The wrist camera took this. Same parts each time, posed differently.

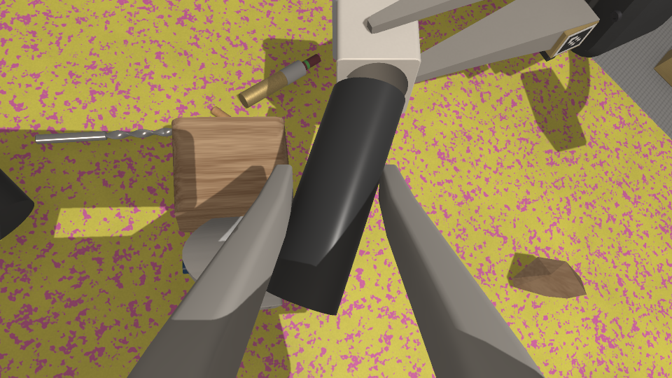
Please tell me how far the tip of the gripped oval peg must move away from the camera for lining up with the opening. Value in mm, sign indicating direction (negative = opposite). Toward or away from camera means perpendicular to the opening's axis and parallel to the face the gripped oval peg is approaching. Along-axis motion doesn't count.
6.2
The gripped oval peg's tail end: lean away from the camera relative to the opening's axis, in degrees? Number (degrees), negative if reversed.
6.1
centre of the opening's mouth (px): (374, 89)

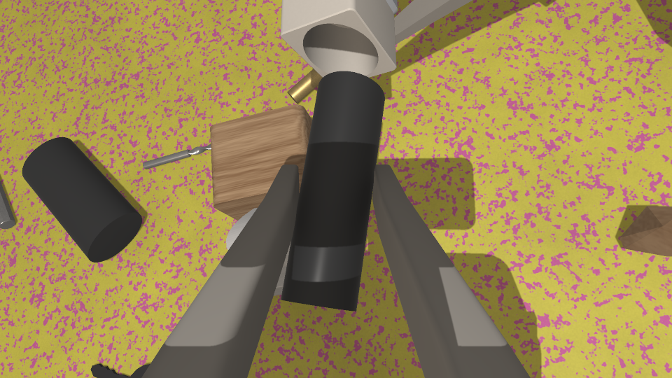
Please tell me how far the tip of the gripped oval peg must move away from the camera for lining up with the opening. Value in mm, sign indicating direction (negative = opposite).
-4.5
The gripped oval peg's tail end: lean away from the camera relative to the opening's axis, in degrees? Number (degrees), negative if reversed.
4.1
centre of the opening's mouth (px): (341, 53)

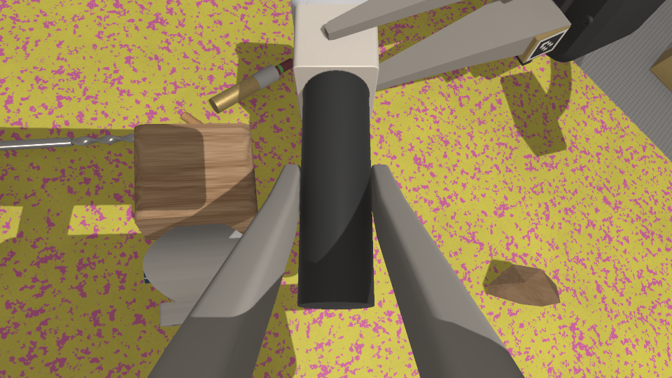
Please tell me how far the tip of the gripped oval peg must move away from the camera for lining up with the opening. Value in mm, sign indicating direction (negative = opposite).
0.0
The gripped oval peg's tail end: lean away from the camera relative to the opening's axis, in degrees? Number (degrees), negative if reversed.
0.0
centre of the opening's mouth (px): (336, 96)

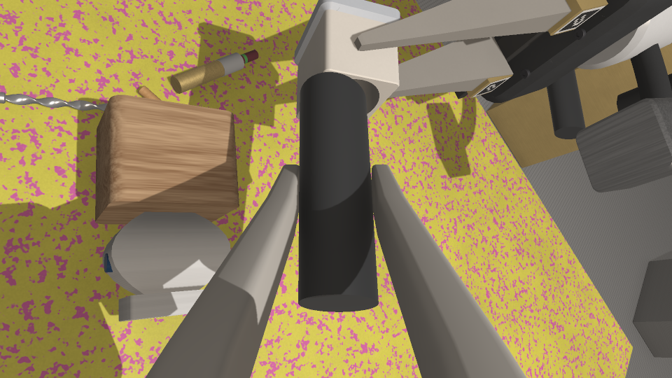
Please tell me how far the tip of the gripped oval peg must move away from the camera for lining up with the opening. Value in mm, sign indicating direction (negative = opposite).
4.5
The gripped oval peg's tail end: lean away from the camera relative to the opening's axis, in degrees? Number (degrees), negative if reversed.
-4.8
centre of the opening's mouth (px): (344, 103)

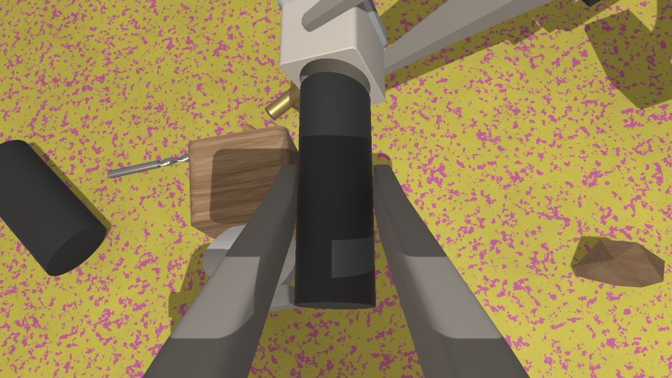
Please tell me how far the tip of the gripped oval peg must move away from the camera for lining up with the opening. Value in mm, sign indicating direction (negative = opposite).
0.1
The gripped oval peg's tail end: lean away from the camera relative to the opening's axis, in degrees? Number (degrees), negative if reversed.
0.0
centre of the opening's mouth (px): (335, 85)
